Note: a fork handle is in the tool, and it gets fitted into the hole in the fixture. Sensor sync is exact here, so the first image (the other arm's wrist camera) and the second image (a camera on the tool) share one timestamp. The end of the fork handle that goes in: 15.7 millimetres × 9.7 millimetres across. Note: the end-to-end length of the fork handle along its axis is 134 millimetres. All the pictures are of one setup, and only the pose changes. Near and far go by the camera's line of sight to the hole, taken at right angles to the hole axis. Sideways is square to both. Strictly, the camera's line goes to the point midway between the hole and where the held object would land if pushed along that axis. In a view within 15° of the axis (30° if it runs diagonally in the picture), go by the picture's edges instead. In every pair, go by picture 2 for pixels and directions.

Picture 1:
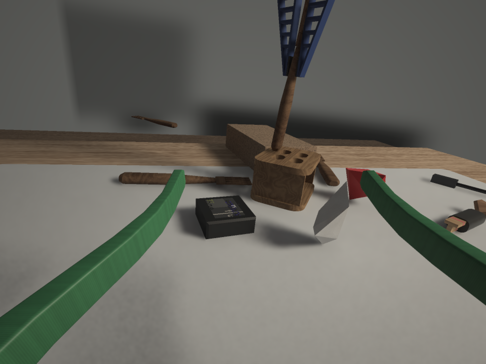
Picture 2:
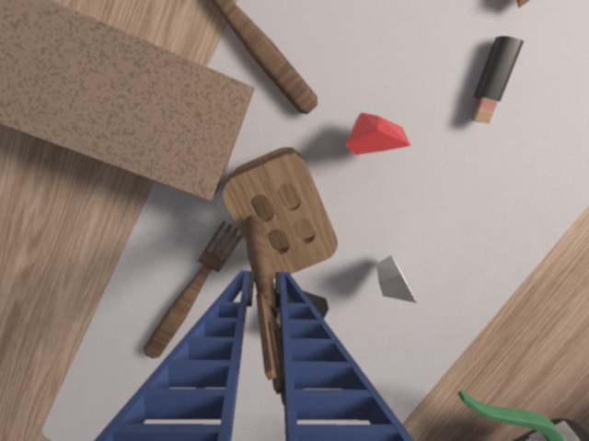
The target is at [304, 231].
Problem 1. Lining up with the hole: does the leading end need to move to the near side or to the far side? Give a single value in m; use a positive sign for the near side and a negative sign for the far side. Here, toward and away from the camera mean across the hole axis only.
-0.0074

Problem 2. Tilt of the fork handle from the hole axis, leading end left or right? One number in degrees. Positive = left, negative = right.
6

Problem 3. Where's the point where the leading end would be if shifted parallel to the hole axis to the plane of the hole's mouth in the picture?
[254, 223]

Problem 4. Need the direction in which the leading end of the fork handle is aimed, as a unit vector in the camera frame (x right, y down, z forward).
[-0.14, -0.32, 0.94]

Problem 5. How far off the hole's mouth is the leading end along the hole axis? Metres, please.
0.0019 m

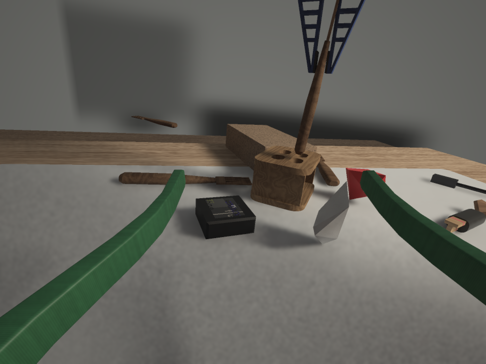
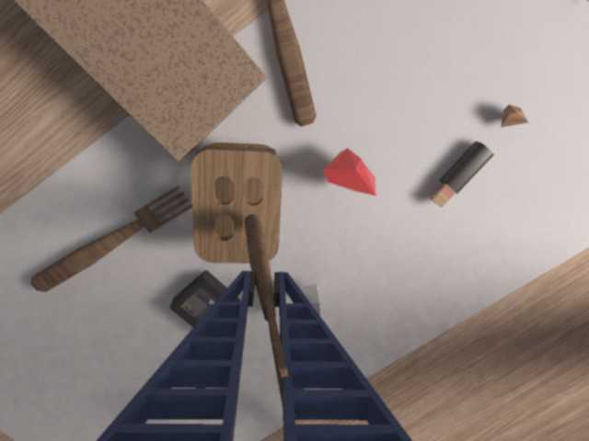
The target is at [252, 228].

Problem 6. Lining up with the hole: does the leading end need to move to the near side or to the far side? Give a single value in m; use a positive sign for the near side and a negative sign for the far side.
-0.0052

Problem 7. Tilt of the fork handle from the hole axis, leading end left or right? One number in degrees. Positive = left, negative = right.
4

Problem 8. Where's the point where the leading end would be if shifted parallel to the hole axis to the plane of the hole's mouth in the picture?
[252, 220]

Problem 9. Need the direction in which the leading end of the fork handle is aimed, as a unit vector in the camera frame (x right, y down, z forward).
[-0.16, -0.32, 0.93]

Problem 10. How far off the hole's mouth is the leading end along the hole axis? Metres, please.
0.0060 m

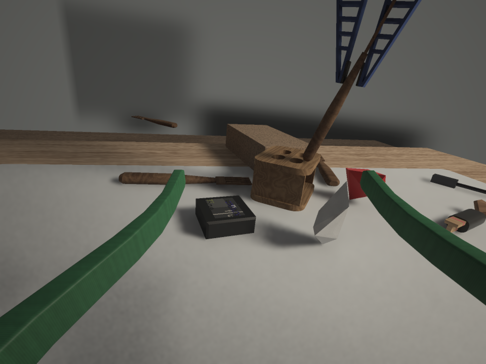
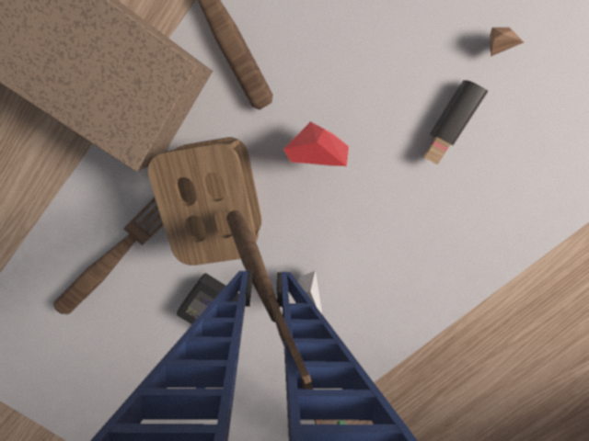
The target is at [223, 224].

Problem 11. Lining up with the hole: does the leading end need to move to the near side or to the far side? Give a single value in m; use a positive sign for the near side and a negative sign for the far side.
-0.0076

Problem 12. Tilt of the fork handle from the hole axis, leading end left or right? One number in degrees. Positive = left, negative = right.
17

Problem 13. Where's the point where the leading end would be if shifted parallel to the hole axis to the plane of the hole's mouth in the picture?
[235, 218]

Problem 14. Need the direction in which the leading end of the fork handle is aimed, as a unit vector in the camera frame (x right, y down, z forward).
[-0.29, -0.36, 0.89]

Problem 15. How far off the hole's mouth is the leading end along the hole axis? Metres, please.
0.0025 m

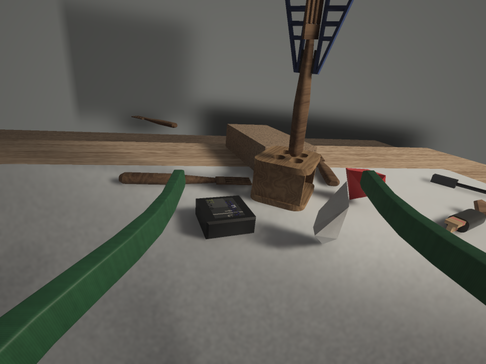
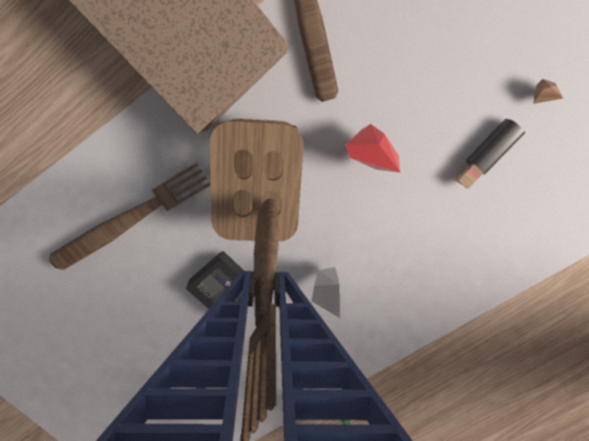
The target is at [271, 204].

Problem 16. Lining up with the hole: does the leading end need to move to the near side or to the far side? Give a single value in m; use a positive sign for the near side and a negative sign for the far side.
0.0001

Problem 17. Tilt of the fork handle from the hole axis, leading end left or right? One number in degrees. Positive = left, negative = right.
-1

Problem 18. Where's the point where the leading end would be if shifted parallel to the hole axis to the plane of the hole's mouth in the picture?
[268, 205]

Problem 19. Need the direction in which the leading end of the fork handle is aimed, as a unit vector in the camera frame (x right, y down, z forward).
[-0.03, -0.46, 0.89]

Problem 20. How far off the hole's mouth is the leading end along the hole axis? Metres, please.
0.0049 m

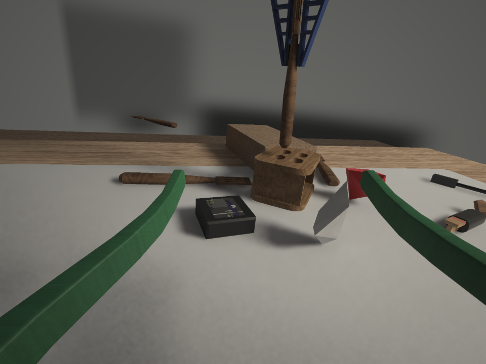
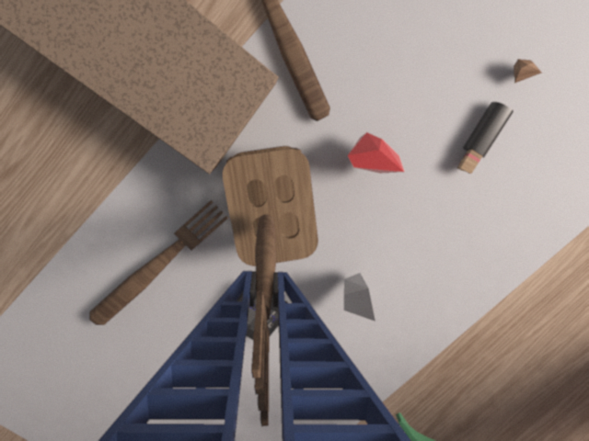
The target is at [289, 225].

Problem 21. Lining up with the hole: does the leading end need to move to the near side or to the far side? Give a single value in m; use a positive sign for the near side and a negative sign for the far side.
-0.0067

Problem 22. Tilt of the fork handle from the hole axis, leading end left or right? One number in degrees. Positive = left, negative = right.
-3

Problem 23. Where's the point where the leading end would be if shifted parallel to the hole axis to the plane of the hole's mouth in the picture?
[266, 220]

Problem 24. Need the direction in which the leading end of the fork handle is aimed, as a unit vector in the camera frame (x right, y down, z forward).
[-0.04, -0.32, 0.95]

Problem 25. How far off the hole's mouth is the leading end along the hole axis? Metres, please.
0.0095 m

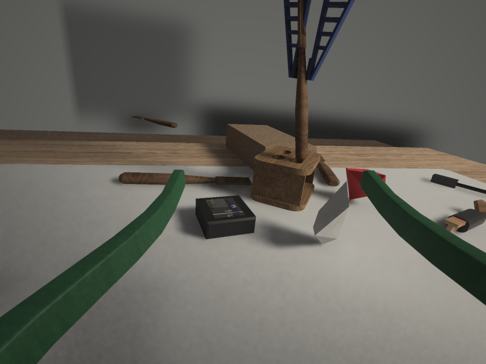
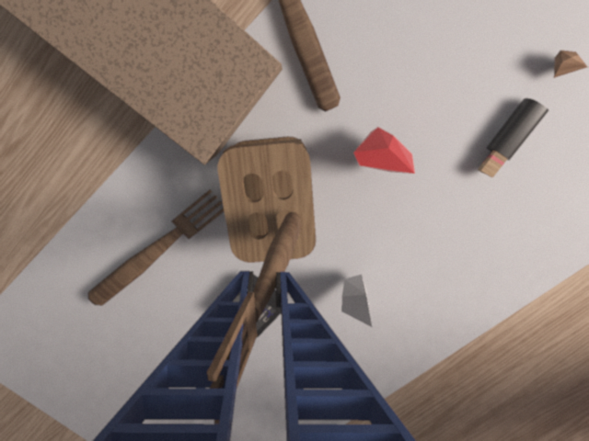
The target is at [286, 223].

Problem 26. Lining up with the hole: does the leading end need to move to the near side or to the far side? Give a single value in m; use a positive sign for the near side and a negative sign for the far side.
-0.0014

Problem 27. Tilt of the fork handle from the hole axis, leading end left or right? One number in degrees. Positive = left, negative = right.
-9

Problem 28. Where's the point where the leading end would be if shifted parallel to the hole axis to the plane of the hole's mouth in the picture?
[293, 221]

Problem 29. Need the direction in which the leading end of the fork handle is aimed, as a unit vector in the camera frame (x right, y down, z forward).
[0.17, -0.34, 0.92]

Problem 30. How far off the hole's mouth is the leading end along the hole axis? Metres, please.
0.0007 m
